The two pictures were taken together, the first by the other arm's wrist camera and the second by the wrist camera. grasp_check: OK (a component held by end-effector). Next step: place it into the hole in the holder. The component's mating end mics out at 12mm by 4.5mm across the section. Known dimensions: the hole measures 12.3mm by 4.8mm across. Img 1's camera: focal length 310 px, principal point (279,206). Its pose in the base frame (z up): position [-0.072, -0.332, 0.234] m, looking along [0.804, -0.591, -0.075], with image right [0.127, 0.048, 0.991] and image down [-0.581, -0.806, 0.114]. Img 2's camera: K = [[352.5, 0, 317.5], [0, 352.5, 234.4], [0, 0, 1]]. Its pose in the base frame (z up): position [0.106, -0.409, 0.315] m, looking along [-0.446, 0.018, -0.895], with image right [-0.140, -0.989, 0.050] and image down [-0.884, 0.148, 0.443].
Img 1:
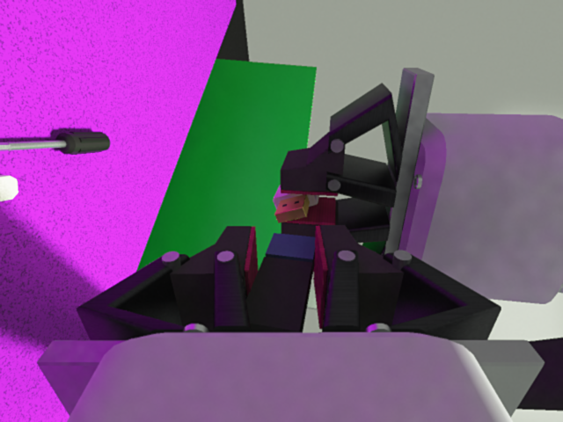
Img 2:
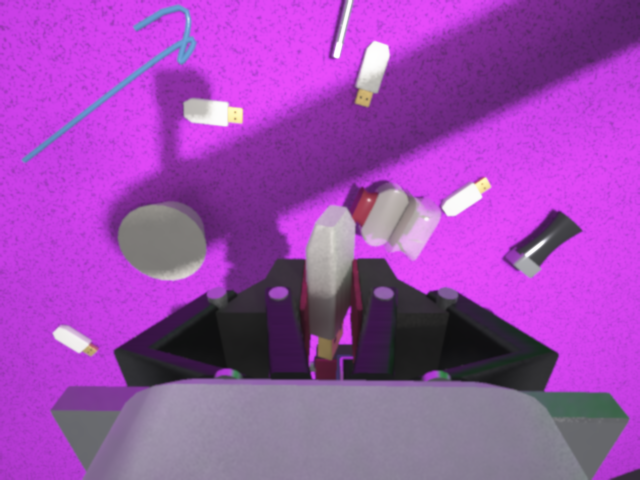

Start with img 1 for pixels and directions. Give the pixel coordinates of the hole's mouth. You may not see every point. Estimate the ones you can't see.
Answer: (295,243)

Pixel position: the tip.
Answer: (290,215)

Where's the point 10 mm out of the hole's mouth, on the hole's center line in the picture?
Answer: (299,229)

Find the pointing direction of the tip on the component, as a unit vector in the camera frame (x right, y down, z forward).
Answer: [-0.19, 0.47, -0.86]

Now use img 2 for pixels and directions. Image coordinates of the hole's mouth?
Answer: (350,374)

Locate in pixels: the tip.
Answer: (331,344)

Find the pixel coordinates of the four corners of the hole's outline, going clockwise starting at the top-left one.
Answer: (342,358), (356,358), (358,391), (343,390)

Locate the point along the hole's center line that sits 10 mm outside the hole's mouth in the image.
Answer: (350,353)

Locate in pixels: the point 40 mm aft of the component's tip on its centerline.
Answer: (331,238)

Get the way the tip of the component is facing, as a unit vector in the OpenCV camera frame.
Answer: [0.02, 0.86, 0.51]

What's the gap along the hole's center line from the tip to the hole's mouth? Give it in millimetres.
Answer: 9.8 mm

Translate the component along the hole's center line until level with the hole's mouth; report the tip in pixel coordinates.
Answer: (331,364)

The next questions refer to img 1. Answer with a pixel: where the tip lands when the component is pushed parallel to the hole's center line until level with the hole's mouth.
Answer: (285,229)

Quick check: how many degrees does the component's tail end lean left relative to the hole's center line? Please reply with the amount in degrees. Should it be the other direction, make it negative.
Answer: +1

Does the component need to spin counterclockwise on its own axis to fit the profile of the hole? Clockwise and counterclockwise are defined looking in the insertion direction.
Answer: Yes

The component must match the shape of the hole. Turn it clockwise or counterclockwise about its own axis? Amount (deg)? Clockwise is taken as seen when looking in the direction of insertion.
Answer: Counterclockwise, 20 degrees

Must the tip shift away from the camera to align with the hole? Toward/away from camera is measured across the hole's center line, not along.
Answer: Yes

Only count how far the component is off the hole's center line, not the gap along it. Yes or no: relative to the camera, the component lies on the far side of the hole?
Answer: No

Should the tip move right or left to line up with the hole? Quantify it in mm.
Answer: Right, 5.1 mm

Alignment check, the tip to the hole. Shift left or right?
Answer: Right

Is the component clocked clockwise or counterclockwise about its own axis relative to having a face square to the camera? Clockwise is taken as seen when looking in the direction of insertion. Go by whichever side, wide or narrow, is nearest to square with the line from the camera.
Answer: Clockwise

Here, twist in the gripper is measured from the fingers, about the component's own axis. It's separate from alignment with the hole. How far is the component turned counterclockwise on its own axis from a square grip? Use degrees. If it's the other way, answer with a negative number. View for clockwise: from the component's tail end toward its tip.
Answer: -20

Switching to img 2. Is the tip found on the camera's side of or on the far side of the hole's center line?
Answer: Far side

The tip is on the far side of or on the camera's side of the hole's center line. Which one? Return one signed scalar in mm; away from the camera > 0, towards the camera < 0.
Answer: +3.4
